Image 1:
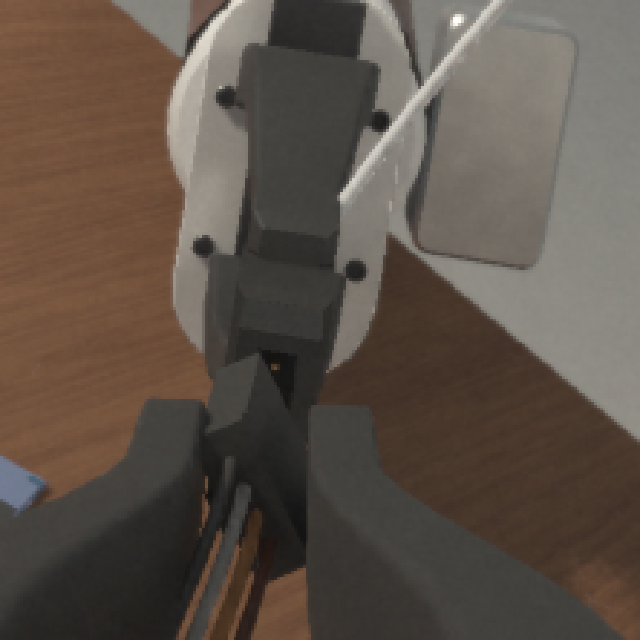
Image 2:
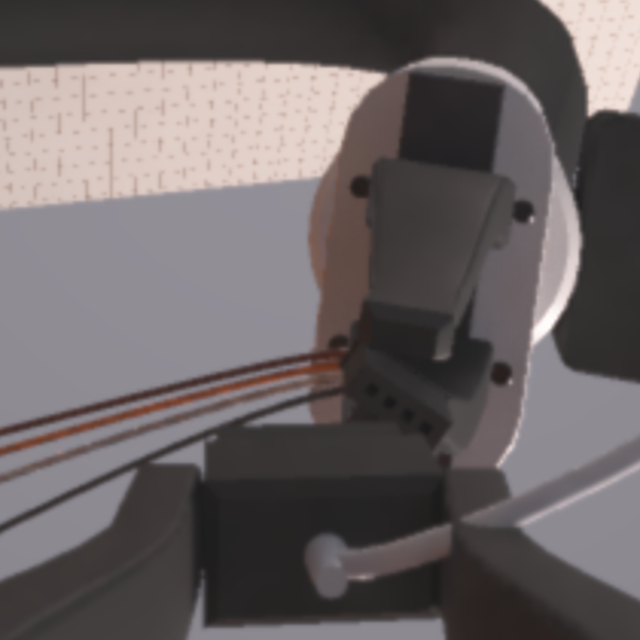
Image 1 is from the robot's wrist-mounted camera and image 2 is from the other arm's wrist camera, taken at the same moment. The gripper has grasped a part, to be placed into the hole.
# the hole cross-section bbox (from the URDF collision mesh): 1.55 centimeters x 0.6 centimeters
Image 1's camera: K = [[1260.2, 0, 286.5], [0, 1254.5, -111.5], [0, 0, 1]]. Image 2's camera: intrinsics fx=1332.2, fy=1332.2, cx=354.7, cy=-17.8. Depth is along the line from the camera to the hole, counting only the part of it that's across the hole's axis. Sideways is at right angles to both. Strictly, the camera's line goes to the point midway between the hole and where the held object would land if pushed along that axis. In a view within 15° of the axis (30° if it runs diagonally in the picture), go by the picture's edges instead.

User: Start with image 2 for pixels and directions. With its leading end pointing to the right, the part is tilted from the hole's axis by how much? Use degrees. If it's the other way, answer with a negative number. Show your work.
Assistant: Leading end at x=398, y=409
10 mm back along its center line: x=395, y=392
If it were straight, that would be at x=388, y=389
The difference has a component of 5.7 px to the right
At about 6.88 px/mm, that's 5.7 / 6.88 = 0.8 mm
Its back end leans asin(0.8 / 10) = 5° that way, so its leading end points to the left
Answer: -5
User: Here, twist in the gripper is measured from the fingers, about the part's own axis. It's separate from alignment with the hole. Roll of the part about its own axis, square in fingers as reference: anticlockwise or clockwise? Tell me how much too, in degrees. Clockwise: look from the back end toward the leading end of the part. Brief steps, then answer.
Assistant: Across its leading end, its midline runs from x=387, y=425 to x=410, y=392
Square in the fingers, that would run from x=396, y=429 to x=401, y=389
So it's rolled about 27° anticlockwise
Answer: anticlockwise, 27°
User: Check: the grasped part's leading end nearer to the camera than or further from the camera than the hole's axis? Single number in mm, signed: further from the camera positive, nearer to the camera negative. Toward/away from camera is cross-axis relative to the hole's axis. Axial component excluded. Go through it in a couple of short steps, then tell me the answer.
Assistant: Image 2: leading end at x=398, y=409, hole at x=306, y=473
Image 1: leading end at x=266, y=417, hole at x=269, y=402
Let g be the gap along the axis, d the offset away from image 2's camera, and s the offset to the right in image 2
s ≈ 13.7 mm
In image 2 it looks 4.8 mm out along the axis: 0.33 g - 0.94 d + 0.12 s = 4.8
In image 1 it looks 1.6 mm out along the axis: 0.53 g - 0.35 d - 0.78 s = 1.6
Solving: g = 27.3 mm, d = 6.2 mm
Answer: +6.2
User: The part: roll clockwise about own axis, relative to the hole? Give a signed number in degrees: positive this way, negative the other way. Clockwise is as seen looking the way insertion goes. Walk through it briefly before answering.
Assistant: Across its leading end, its midline runs from x=387, y=425 to x=410, y=392
Matched to the hole, that would run from x=398, y=429 to x=398, y=389
So it's rolled about 35° anticlockwise
Answer: -35
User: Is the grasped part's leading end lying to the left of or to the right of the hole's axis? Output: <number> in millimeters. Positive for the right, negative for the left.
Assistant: +13.7
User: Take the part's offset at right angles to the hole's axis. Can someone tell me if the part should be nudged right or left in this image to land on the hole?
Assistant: It should be nudged left.
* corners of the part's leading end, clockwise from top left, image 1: x=217, y=369, x=260, y=350, x=315, y=465, x=273, y=484
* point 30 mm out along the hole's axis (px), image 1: x=254, y=547
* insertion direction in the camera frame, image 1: [0.05, -0.16, 0.99]
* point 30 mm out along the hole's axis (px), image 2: x=288, y=399
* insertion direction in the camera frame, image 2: [0.12, -0.02, -0.99]
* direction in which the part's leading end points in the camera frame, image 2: [0.01, -0.07, -1.00]
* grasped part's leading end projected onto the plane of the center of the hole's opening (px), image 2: x=433, y=477
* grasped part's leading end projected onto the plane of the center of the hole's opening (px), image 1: x=279, y=303
